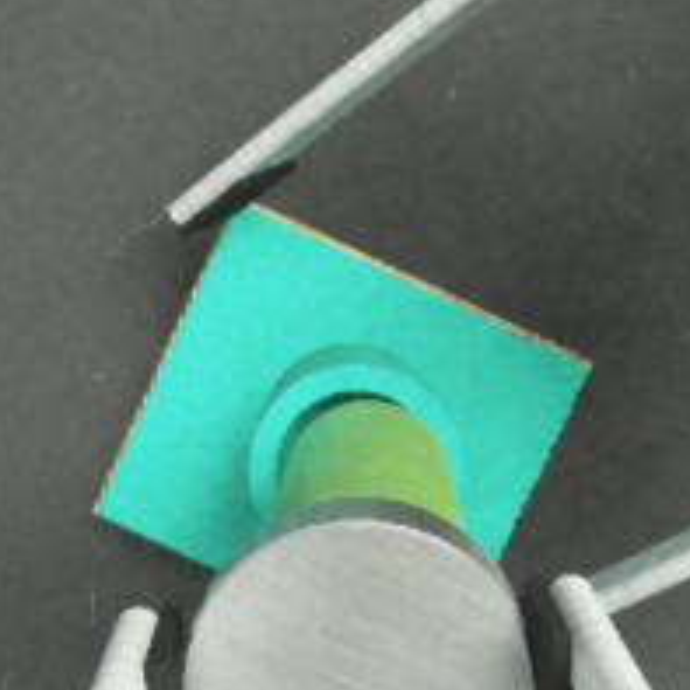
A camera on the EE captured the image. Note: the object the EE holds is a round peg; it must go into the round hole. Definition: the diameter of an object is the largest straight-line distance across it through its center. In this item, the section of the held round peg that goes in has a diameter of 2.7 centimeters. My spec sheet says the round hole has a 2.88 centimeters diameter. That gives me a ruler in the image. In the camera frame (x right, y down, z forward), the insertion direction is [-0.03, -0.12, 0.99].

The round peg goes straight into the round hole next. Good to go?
Not yet. Tilt the round peg's back end 2.0° right, pivoting on its tip. Shift the round peg 0.0017 m left and 0.0012 m down in the image. Then push it straight in.
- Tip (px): (368, 481)
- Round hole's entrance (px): (355, 471)
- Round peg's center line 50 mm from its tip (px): (365, 545)
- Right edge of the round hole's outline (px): (437, 470)
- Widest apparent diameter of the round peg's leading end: 163 px
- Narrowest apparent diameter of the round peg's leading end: 159 px
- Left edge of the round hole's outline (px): (274, 471)
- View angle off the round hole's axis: 9.5°
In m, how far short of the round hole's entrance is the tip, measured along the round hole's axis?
Hard to tell when looking along the axis: roughly 0.0090 to 0.0390 m. A side view would settle it.
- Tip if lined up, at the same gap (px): (357, 488)
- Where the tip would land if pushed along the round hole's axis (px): (365, 464)
